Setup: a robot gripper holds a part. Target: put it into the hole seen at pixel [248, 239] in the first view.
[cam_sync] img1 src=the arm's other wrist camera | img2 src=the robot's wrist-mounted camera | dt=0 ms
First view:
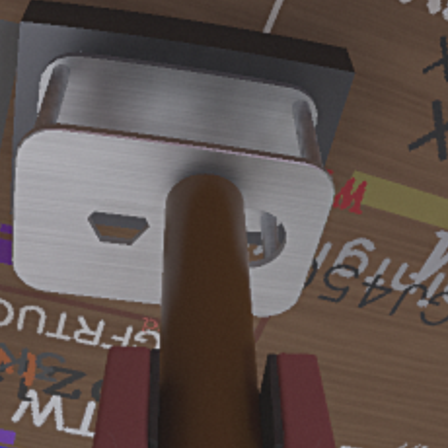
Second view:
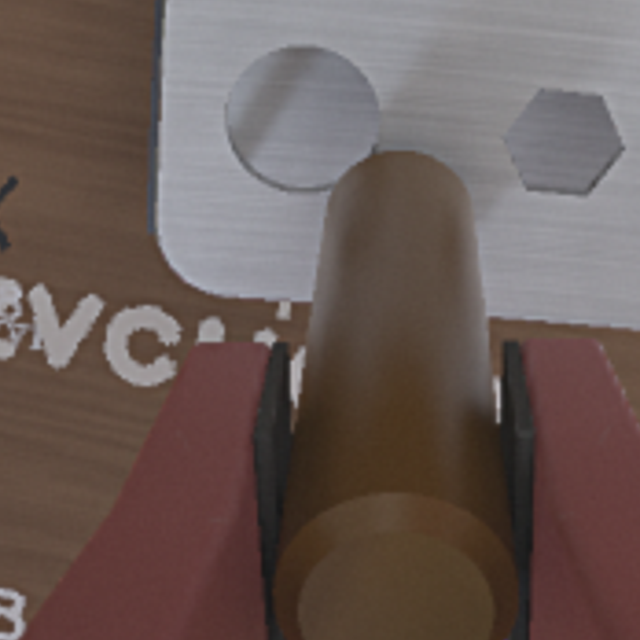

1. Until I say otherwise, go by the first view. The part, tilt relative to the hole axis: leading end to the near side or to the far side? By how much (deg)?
0 degrees
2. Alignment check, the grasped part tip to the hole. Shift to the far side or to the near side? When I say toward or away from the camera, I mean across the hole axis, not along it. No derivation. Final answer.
Far side
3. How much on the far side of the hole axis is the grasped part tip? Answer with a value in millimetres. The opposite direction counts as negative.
-13.6
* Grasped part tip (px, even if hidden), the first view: [204, 201]
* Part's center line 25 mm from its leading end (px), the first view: [205, 271]
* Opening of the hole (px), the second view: [302, 120]
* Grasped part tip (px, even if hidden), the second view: [399, 216]
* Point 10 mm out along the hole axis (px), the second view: [297, 144]
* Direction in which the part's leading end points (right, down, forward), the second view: [-0.08, -0.49, 0.87]
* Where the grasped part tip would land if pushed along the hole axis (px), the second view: [399, 211]
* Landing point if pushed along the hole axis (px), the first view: [204, 197]
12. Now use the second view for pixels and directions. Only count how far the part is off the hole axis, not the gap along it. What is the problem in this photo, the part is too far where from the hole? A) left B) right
B
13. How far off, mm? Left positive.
-13.3 mm
